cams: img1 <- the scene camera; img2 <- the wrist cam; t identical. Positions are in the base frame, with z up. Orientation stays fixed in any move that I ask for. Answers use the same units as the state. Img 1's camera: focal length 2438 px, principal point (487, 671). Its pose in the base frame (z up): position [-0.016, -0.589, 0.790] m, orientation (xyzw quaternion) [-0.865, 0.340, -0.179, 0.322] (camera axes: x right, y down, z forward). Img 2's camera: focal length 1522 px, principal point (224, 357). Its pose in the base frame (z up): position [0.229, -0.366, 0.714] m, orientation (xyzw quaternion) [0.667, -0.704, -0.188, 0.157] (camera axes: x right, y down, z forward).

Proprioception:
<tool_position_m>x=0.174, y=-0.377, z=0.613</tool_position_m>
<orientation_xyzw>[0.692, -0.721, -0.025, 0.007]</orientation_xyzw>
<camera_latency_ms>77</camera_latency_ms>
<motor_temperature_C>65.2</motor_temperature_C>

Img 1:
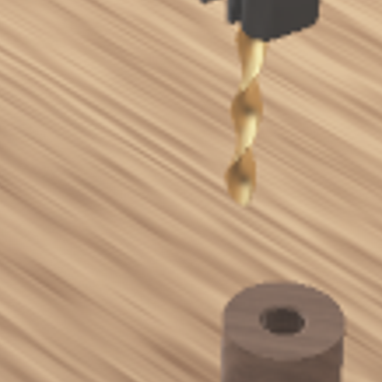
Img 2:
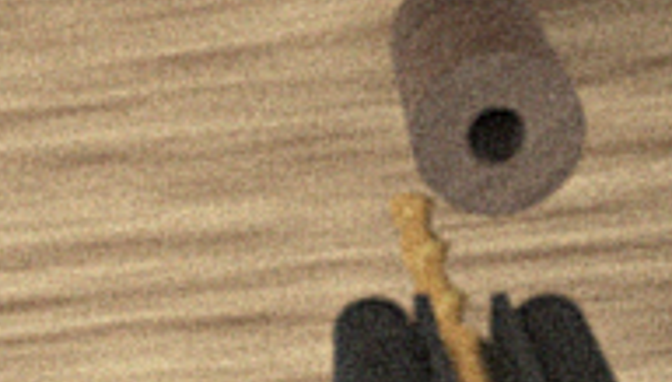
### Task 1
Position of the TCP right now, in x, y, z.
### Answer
x=0.174, y=-0.377, z=0.613
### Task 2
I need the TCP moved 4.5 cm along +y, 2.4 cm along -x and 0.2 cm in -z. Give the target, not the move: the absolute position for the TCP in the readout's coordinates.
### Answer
x=0.150, y=-0.332, z=0.611
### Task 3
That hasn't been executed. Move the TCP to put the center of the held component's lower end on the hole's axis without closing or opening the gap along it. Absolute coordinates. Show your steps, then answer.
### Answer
Now at x=0.174, y=-0.377, z=0.613
Move by x=0.000, y=-0.010, z=0.000
x: 0.174 + 0.000 = 0.174
y: -0.377 - 0.010 = -0.387
z: 0.613 + 0.000 = 0.613
Answer: x=0.174, y=-0.387, z=0.613
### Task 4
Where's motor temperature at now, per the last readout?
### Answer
65.2 C
